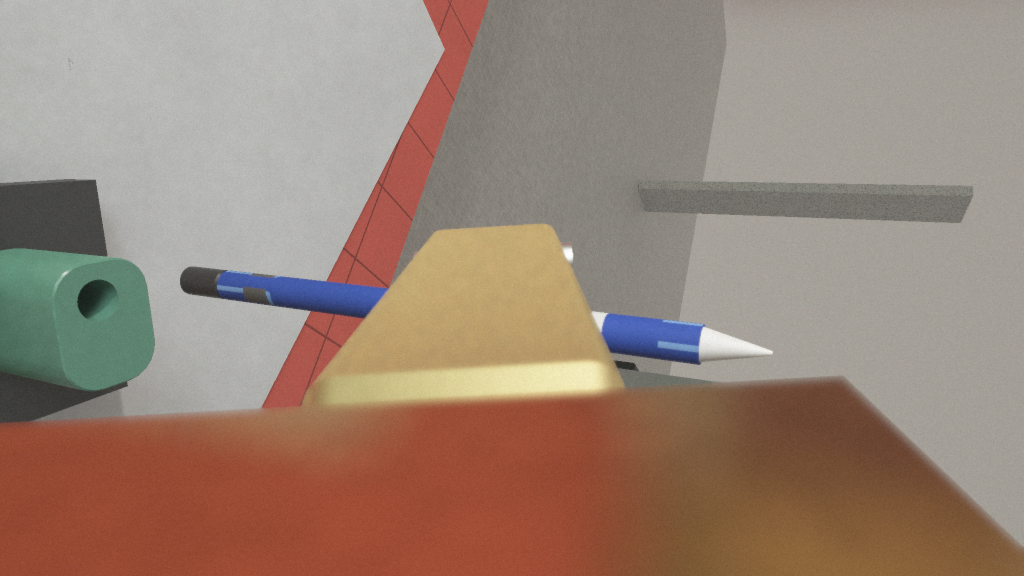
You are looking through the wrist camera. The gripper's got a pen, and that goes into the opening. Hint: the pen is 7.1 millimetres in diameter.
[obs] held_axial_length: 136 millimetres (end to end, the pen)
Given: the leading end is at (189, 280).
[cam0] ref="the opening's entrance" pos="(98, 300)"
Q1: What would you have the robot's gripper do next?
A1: Shift the pen 8.2 mm toward the bottom of the picture. Then guide it straight in.
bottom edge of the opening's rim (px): (94, 321)
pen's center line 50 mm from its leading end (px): (350, 300)
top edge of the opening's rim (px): (101, 279)
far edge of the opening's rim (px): (118, 302)
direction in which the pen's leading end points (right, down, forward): [-0.90, -0.10, 0.42]
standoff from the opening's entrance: 33.4 mm
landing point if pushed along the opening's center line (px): (102, 270)
